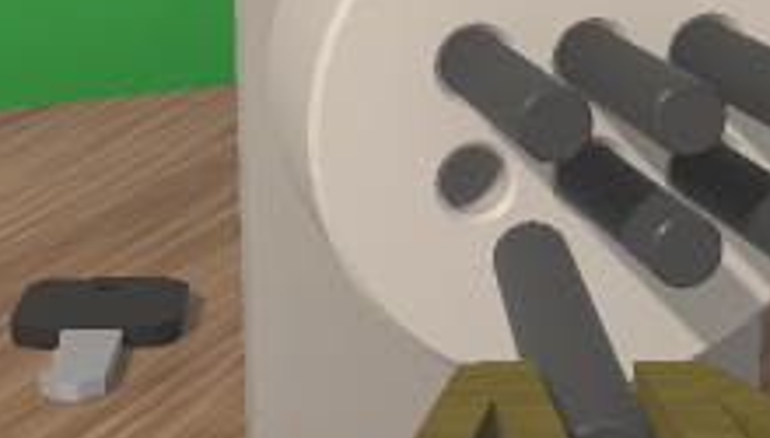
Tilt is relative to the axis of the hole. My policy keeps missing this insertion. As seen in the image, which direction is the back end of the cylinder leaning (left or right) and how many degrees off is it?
Left, 9.8 degrees
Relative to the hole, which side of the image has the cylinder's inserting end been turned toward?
Right
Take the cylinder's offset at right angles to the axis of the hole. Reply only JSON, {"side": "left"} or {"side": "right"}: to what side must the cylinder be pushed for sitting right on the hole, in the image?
{"side": "right"}
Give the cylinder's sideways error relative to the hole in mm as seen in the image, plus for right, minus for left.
-2.2 mm
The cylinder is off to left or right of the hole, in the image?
Left
